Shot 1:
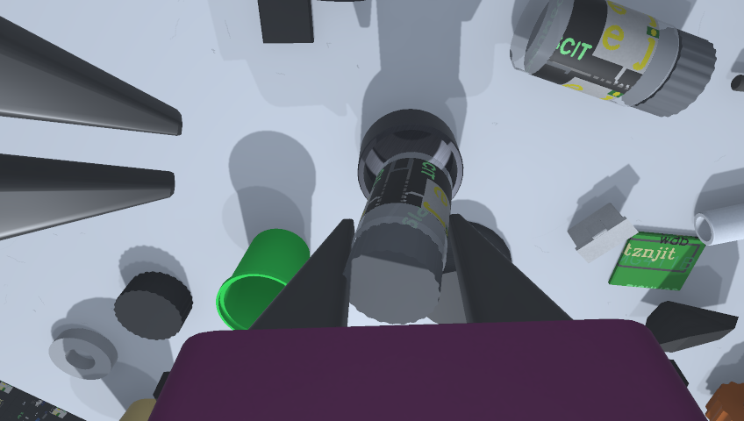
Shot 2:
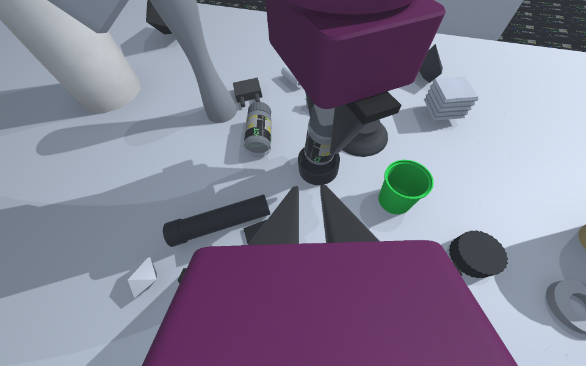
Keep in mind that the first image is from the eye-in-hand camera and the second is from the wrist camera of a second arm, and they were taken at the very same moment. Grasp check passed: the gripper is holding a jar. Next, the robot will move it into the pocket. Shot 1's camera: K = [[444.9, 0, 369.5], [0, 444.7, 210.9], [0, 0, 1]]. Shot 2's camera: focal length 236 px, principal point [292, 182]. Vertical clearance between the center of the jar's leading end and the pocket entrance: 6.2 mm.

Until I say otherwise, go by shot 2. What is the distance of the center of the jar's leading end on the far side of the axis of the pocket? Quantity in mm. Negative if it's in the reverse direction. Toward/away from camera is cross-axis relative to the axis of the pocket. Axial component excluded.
1.5

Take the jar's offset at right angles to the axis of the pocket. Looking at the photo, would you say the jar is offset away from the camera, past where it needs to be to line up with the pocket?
Yes

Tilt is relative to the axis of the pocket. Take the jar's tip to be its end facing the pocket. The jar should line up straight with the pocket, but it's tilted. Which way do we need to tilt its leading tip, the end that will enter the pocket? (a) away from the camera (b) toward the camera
b

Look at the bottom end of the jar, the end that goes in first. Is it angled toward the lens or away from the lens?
away

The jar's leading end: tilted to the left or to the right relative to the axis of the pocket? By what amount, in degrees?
Left, 7°

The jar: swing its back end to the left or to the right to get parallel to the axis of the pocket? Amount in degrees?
Left, 7°
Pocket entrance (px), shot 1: [410, 174]
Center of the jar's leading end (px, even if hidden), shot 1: [414, 183]
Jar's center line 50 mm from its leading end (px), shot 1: [393, 275]
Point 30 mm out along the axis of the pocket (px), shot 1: [414, 216]
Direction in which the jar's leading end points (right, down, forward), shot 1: [0.20, -0.55, 0.81]
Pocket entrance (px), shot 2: [318, 158]
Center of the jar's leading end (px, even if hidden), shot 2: [319, 152]
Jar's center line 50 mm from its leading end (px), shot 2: [328, 117]
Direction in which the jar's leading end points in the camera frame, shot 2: [-0.03, 0.40, 0.92]
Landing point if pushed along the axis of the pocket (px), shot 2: [318, 156]
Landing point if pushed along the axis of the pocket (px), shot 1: [413, 176]

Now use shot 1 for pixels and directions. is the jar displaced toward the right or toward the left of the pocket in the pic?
toward the right

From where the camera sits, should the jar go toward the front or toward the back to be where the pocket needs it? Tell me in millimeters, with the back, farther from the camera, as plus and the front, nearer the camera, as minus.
-0.9 mm
